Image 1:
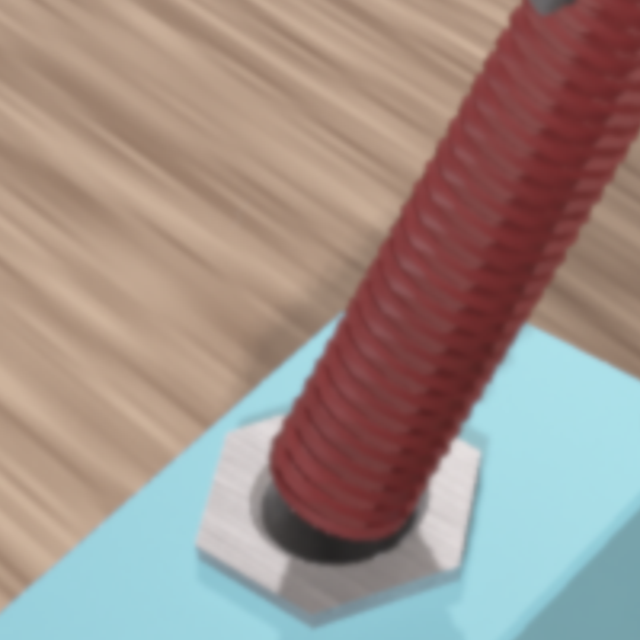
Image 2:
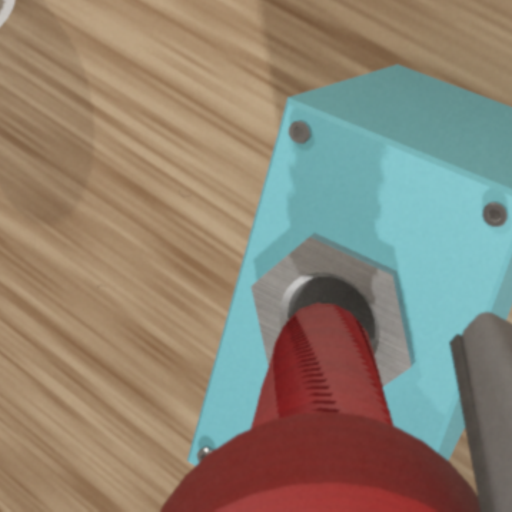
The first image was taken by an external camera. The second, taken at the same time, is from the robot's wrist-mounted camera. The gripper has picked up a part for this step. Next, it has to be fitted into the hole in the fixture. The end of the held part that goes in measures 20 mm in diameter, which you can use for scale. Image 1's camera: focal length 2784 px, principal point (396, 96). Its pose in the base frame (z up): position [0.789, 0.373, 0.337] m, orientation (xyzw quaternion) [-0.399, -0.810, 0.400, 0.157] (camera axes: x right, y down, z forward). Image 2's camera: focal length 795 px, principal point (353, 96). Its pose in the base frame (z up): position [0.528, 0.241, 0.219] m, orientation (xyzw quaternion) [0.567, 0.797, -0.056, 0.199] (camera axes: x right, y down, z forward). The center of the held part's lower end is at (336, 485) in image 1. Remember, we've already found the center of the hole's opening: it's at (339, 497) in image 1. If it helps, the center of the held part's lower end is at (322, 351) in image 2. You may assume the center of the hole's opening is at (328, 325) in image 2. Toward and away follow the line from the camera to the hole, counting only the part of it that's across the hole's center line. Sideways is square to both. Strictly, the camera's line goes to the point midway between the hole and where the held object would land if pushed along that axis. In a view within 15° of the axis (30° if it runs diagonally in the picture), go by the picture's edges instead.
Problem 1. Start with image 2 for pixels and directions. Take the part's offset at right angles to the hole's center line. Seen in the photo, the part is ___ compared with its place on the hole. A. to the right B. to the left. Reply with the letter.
A
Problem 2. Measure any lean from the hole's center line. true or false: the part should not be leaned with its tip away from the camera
true
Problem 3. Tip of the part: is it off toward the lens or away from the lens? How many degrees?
Away from the lens, 27.3°
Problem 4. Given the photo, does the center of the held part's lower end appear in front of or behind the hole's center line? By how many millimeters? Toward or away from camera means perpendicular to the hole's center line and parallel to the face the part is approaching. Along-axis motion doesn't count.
1 mm behind
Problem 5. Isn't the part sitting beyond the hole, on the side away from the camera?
Yes
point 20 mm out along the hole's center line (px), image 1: (326, 386)
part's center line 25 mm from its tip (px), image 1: (419, 342)
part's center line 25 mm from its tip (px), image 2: (322, 382)
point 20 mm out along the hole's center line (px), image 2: (284, 367)
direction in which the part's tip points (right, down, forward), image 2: [-0.04, 0.11, 0.99]
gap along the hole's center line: 6 mm
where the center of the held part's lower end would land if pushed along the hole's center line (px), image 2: (334, 339)
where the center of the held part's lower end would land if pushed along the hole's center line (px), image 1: (340, 516)
